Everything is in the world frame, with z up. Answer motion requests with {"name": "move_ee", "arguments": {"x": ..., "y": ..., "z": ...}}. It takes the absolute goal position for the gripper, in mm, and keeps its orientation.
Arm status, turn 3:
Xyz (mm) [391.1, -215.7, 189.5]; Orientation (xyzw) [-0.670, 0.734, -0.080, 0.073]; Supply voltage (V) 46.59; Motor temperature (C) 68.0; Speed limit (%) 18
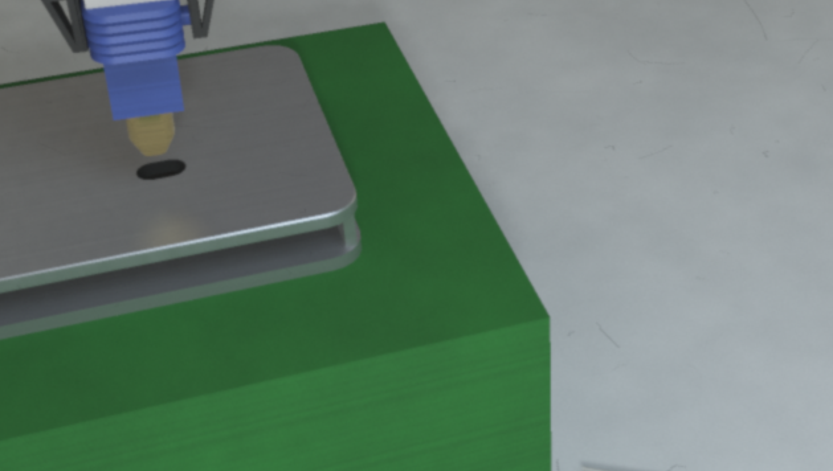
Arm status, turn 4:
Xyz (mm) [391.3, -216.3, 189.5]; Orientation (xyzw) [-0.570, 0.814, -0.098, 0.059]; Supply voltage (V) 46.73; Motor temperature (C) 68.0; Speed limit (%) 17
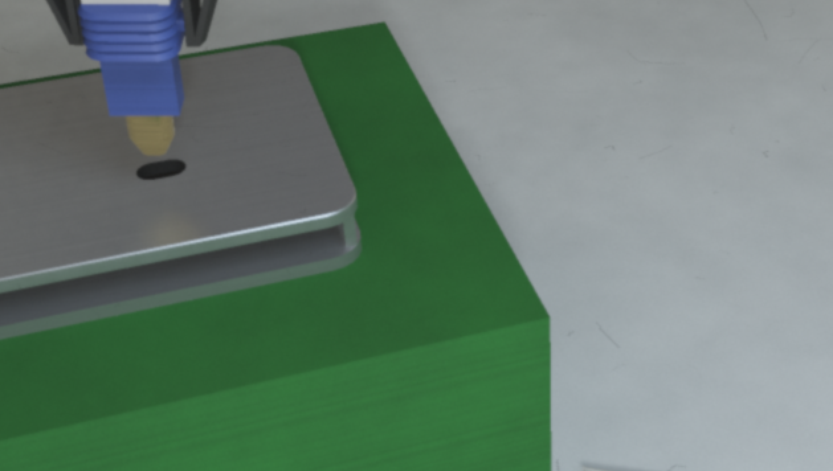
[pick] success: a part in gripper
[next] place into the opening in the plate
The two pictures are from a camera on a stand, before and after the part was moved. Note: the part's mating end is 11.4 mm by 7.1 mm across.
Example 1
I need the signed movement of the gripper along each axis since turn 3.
[0.2, -0.6, 0.0]

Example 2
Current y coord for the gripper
-216.3 mm

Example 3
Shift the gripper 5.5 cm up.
{"name": "move_ee", "arguments": {"x": 391.3, "y": -216.3, "z": 244.5}}
